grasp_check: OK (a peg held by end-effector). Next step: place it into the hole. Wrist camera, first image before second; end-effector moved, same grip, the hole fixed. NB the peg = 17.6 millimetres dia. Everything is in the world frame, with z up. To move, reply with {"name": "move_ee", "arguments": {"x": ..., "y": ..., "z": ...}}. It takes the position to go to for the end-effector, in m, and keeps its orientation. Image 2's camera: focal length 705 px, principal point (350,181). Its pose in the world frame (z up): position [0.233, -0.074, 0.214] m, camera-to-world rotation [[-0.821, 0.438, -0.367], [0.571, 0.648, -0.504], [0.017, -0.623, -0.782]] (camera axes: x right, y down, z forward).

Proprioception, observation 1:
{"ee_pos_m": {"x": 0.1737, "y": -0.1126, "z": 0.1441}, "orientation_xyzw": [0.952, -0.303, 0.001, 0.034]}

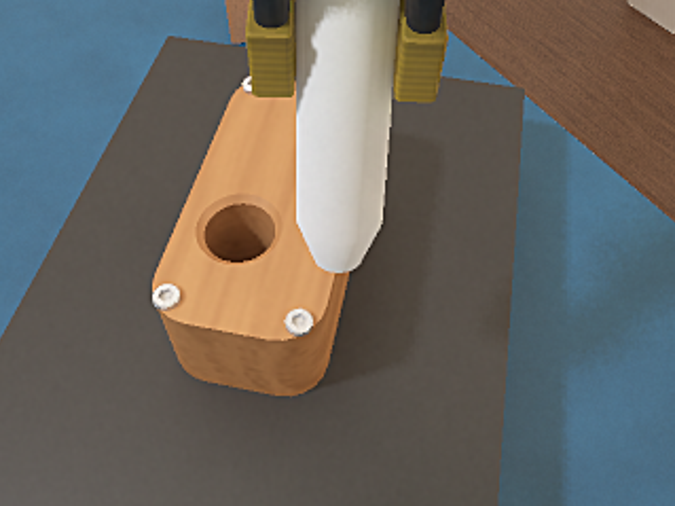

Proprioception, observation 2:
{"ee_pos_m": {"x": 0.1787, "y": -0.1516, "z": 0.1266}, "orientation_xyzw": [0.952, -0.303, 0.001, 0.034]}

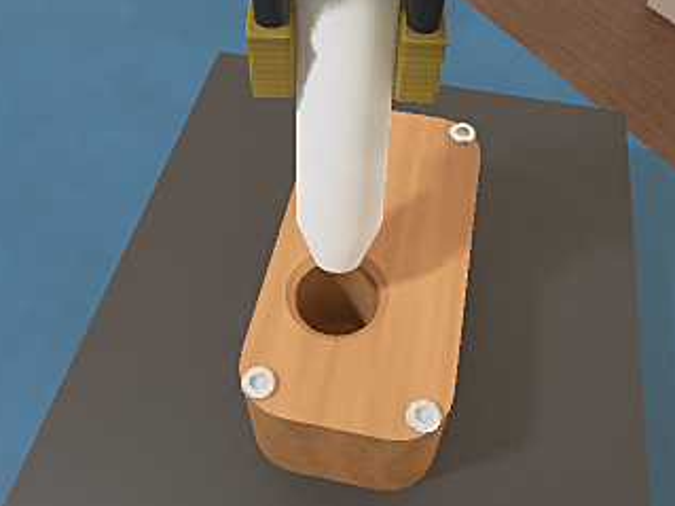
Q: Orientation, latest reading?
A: [0.952, -0.303, 0.001, 0.034]

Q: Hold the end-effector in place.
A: {"name": "move_ee", "arguments": {"x": 0.1787, "y": -0.1516, "z": 0.1266}}

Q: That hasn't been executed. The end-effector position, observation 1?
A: {"x": 0.1737, "y": -0.1126, "z": 0.1441}

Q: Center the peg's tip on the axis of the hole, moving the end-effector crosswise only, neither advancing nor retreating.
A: {"name": "move_ee", "arguments": {"x": 0.1804, "y": -0.1493, "z": 0.1266}}
